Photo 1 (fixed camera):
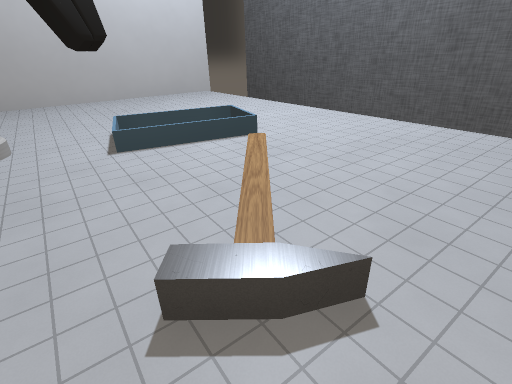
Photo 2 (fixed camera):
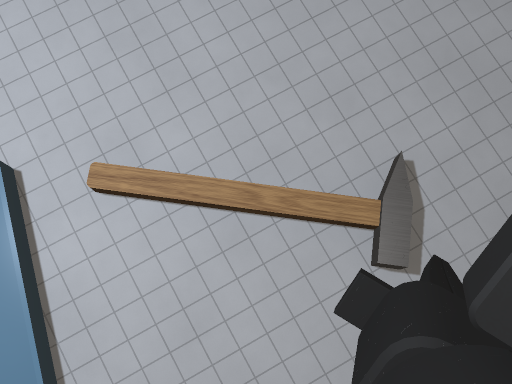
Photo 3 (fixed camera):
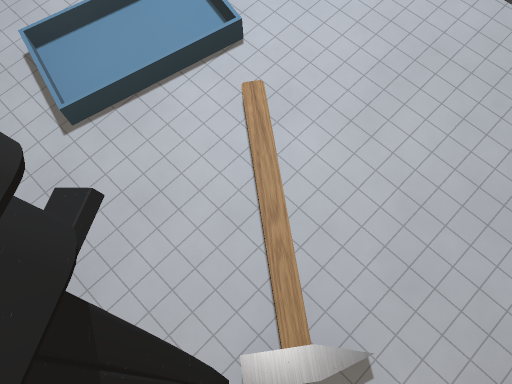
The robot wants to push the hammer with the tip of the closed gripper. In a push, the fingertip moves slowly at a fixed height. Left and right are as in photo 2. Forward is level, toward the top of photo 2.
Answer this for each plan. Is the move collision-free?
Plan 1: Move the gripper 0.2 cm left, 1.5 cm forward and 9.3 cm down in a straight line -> No.
